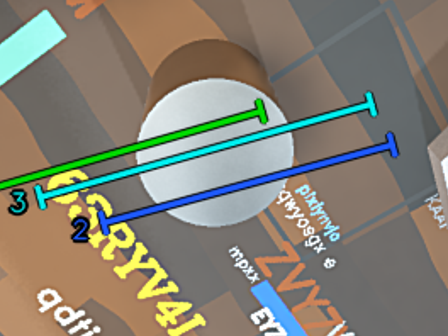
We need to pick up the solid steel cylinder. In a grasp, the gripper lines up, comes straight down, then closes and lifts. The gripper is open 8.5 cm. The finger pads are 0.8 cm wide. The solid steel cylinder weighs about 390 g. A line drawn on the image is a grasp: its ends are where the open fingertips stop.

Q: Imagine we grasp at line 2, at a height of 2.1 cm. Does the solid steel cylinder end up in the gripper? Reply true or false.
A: false
